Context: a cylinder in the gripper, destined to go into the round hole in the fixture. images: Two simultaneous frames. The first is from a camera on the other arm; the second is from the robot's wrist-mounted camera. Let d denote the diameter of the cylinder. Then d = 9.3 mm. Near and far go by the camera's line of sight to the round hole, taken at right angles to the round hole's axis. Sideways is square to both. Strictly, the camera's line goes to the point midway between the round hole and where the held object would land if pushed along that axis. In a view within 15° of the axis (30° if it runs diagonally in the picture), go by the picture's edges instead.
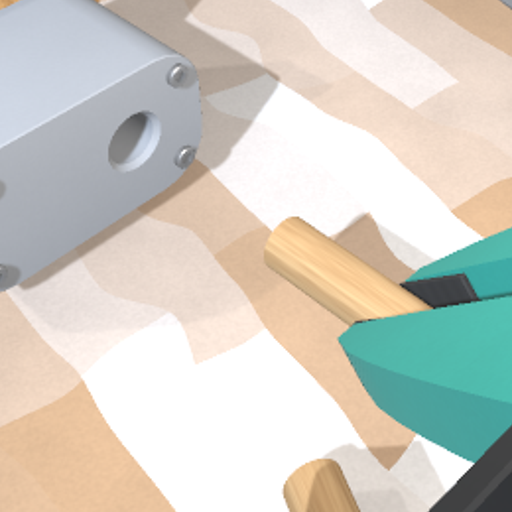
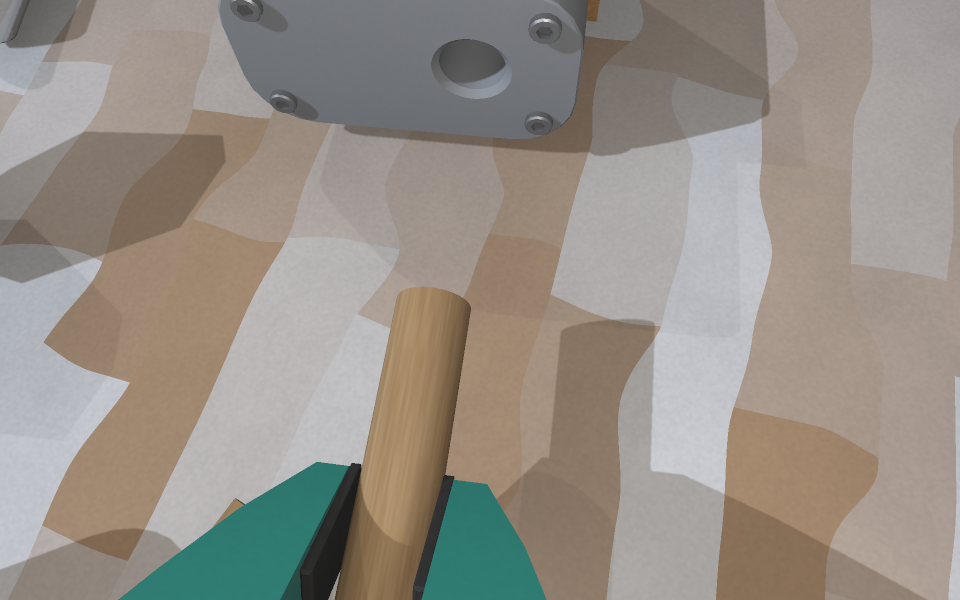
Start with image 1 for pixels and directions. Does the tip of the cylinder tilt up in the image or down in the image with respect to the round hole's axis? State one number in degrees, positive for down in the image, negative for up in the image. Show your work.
Tip at (284, 242)
20 mm back along its center line: (373, 304)
If it were straight, that would be at (373, 304)
The difference has a component of 0.0 px down in the image
At about 6.68 px/mm, that's 0.0 / 6.68 = 0.0 mm
Its back end leans asin(0.0 / 20) = 0° that way
Answer: 0
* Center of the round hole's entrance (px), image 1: (134, 141)
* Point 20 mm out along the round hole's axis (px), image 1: (206, 192)
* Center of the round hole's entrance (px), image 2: (471, 70)
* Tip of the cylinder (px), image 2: (433, 304)
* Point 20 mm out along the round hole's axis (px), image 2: (450, 181)
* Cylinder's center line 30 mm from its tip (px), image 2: (388, 556)
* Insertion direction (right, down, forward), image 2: [0.14, -0.89, 0.44]
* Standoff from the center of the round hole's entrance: 38.7 mm
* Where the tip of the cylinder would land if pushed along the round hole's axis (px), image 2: (476, 69)
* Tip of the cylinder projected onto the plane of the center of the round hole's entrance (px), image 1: (137, 138)
